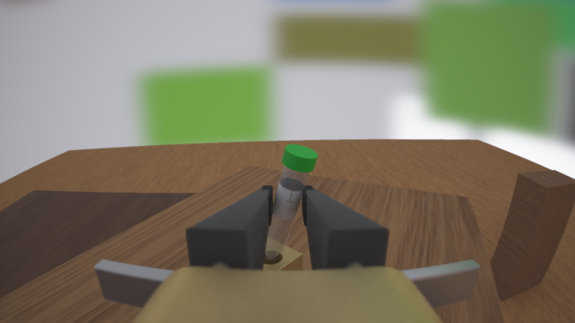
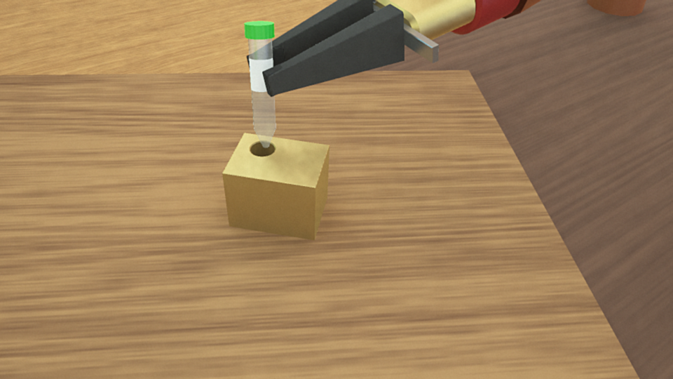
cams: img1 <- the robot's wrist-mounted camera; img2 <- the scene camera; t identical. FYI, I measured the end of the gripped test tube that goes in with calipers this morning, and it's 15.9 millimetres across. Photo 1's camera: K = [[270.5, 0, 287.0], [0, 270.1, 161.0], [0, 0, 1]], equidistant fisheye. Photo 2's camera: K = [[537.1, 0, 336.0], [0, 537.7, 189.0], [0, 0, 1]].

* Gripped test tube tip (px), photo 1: (270, 258)
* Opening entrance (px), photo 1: (270, 256)
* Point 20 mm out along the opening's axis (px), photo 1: (269, 234)
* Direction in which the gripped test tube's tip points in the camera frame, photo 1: [-0.24, 0.89, 0.39]
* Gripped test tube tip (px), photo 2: (265, 146)
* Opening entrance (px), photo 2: (262, 148)
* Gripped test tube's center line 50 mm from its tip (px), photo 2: (262, 79)
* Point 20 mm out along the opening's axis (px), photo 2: (261, 126)
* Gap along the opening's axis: 0.7 mm
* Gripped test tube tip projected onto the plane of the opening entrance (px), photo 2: (265, 147)
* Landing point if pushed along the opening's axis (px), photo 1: (270, 258)
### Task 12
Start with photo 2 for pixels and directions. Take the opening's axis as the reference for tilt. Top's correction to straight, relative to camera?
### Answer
16° toward the camera.
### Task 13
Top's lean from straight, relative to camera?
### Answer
16° away from the camera.
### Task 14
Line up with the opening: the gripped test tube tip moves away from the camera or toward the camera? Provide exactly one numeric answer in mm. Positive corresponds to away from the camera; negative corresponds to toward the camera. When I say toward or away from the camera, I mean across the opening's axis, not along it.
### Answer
-1.0
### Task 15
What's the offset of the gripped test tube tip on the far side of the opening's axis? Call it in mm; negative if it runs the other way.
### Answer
1.0
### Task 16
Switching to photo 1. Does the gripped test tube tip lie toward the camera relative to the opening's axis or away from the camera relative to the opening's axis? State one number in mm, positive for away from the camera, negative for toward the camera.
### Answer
-2.7
